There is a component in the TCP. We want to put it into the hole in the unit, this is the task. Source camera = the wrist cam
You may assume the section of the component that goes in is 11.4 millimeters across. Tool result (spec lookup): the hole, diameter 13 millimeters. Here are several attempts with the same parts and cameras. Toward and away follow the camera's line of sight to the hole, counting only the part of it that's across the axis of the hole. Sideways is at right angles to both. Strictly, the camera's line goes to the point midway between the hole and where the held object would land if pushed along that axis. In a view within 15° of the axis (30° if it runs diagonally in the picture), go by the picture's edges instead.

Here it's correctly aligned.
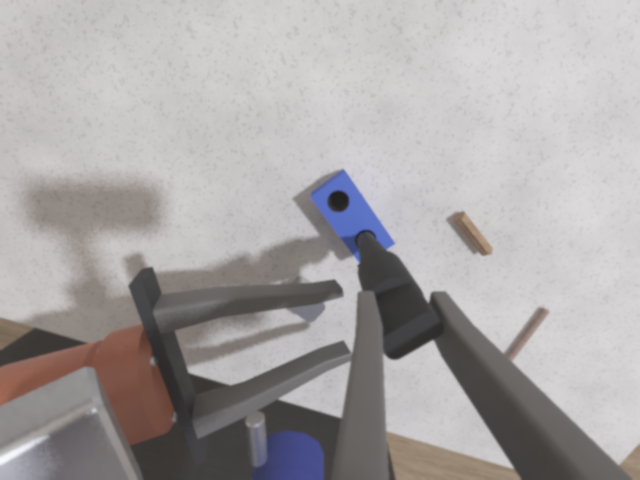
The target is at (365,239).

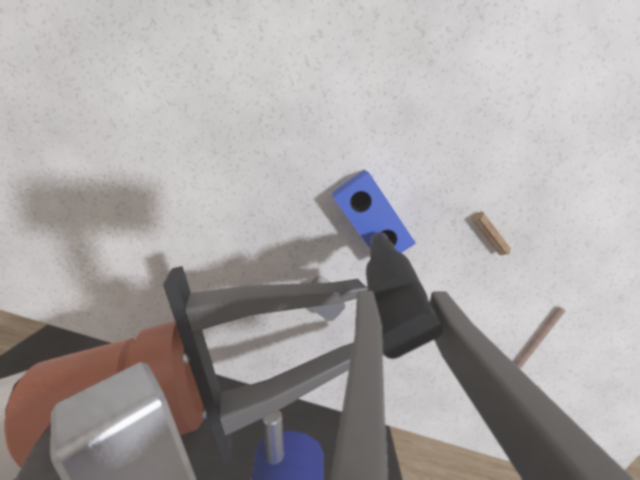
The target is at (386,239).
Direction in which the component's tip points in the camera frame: [0.09, -0.31, 0.95]

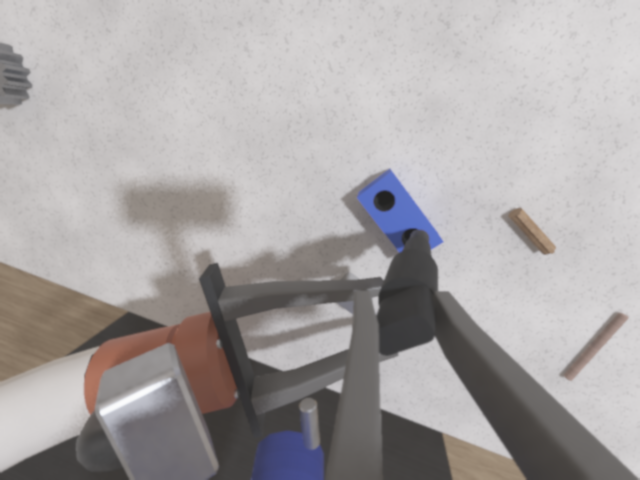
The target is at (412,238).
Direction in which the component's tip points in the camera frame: [0.35, -0.32, 0.88]

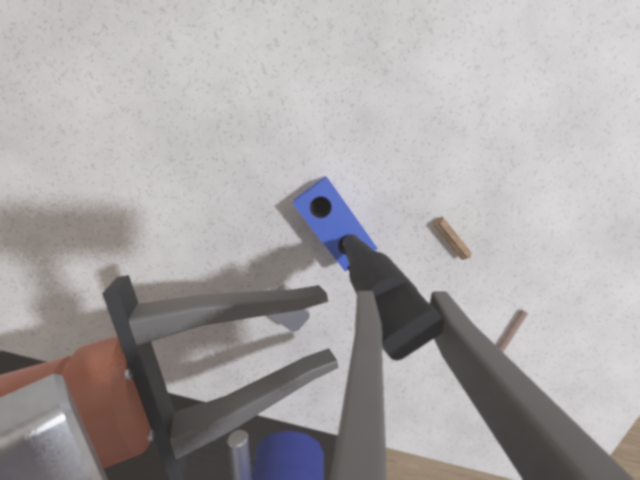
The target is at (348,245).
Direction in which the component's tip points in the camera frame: [-0.10, -0.29, 0.95]

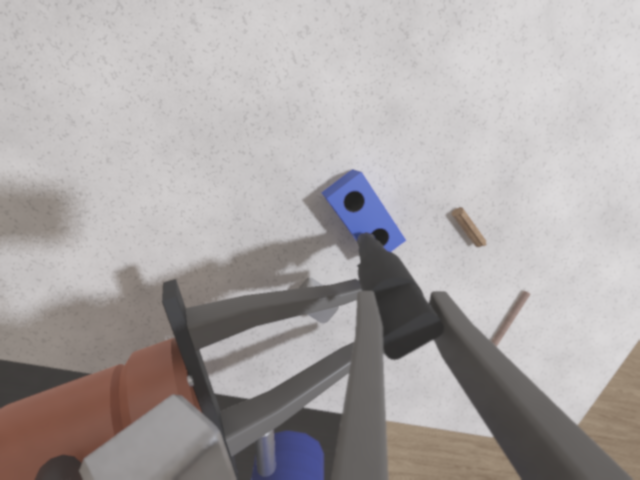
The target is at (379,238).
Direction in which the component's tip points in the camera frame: [0.00, -0.31, 0.95]

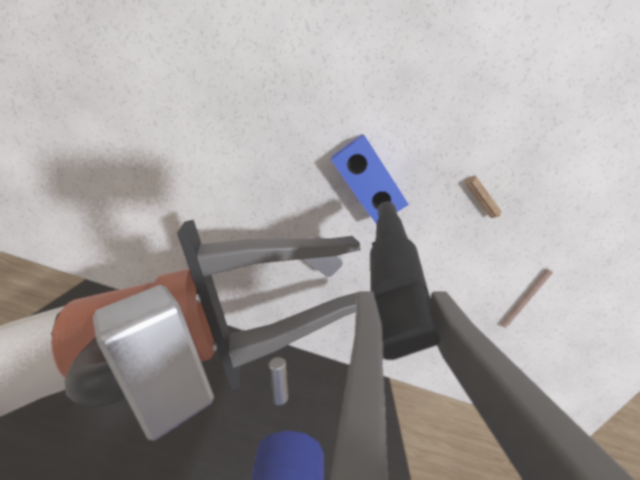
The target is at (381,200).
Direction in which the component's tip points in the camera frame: [0.12, -0.52, 0.84]

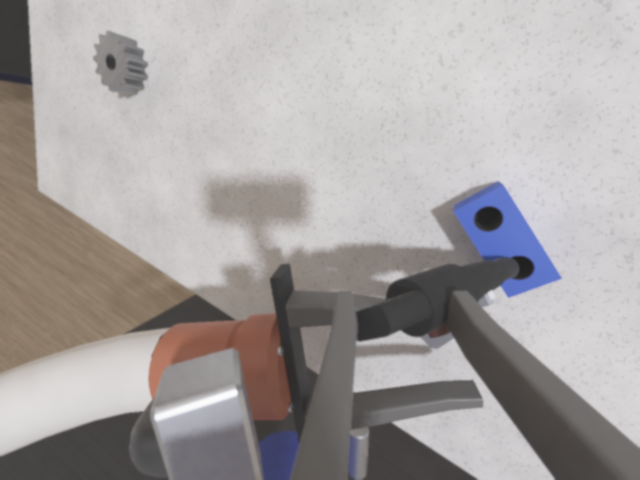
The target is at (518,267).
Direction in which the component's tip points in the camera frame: [0.82, -0.14, 0.56]

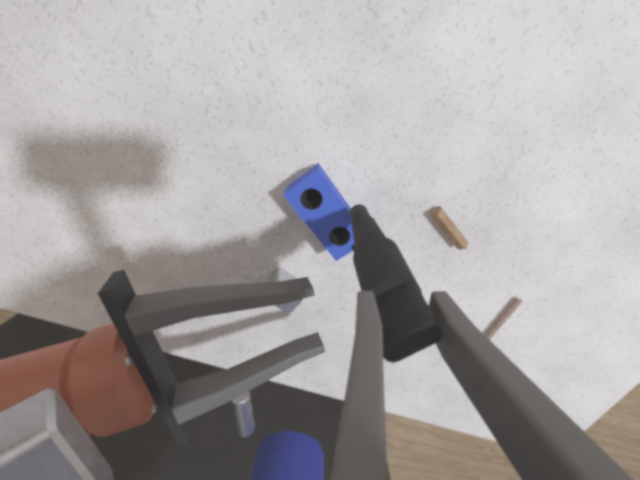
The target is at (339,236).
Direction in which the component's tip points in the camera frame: [-0.06, -0.50, 0.86]
